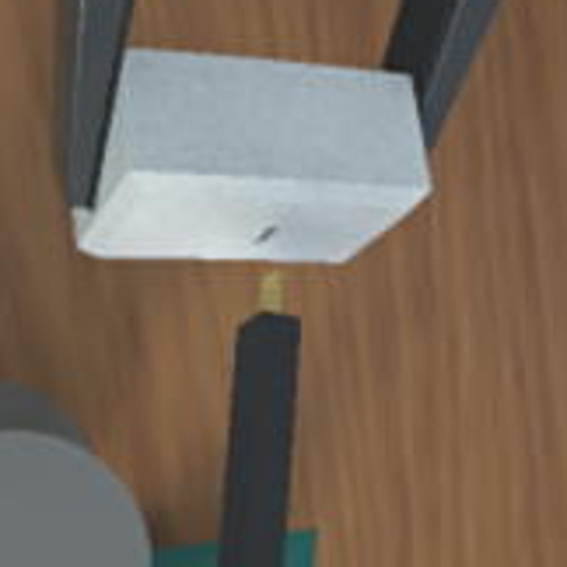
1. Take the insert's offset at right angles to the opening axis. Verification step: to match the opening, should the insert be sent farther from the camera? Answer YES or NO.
YES

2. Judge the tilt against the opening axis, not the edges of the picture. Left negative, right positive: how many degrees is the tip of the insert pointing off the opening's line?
11°
